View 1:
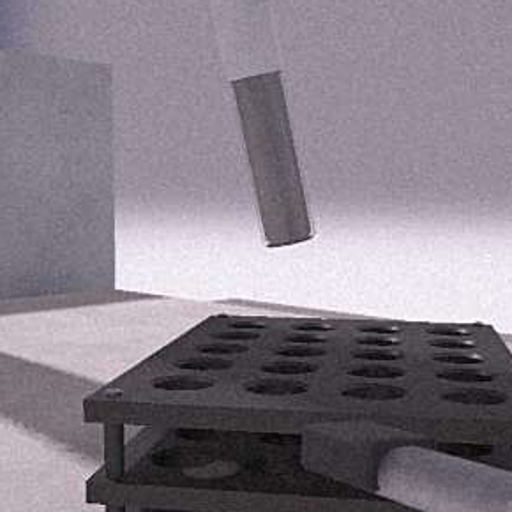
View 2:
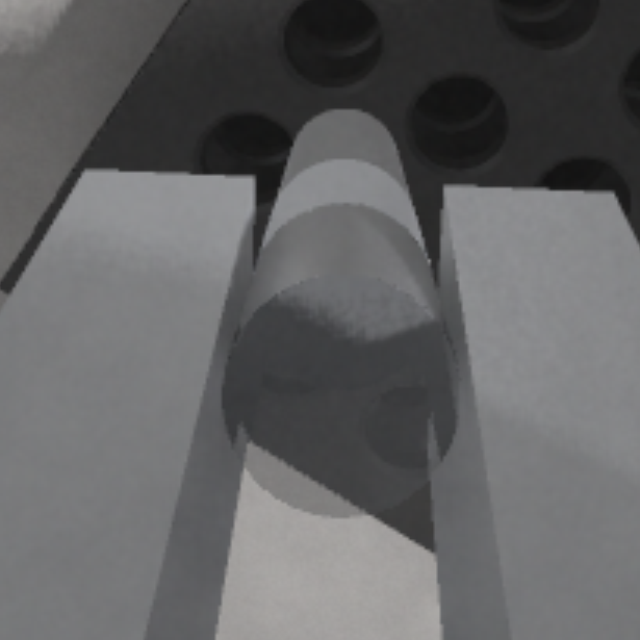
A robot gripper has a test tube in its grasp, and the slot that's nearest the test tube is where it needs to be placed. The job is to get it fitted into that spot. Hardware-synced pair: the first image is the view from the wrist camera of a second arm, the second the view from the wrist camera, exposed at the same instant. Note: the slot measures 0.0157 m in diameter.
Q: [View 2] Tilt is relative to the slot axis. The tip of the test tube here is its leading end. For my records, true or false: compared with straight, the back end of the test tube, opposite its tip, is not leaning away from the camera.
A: True
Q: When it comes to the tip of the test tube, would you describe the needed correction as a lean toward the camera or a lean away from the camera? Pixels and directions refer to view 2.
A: Toward
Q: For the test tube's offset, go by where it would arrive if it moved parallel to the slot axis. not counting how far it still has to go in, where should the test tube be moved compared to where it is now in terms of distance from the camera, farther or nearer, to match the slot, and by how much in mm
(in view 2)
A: nearer, 4.4 mm
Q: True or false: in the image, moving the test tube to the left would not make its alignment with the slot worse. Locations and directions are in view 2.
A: True
